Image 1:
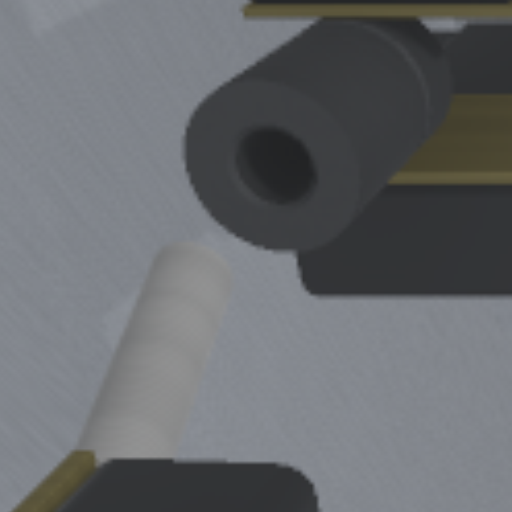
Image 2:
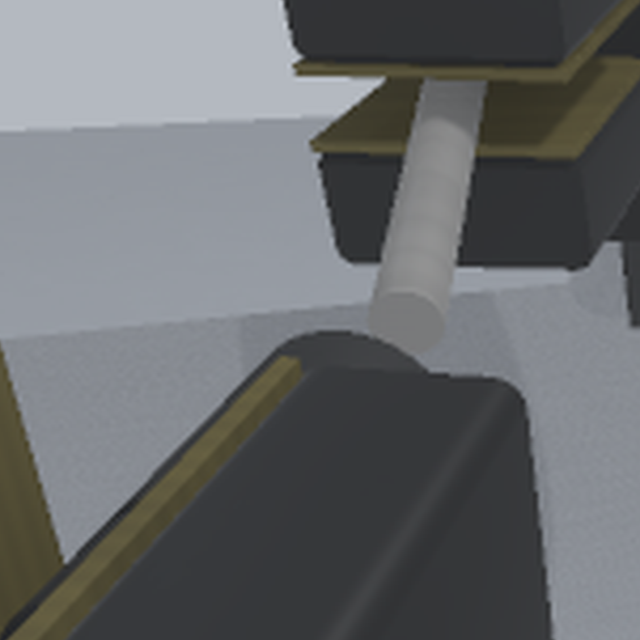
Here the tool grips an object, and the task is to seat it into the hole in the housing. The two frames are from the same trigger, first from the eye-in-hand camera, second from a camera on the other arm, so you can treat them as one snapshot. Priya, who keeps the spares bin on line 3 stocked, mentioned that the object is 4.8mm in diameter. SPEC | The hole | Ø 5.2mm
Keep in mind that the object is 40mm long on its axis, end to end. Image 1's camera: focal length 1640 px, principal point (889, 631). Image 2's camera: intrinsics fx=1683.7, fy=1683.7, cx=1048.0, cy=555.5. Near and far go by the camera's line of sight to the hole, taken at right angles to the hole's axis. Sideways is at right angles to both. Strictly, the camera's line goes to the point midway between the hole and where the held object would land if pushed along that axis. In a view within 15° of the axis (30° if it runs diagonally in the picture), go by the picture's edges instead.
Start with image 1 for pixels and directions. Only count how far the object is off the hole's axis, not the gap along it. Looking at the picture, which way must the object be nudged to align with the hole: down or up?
Up
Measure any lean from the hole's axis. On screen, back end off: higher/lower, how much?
Lower, 12°
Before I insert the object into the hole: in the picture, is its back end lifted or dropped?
Dropped
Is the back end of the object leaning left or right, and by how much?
Right, 6°
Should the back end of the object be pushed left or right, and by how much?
Left, 6°
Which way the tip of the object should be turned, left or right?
It should be turned to the right.
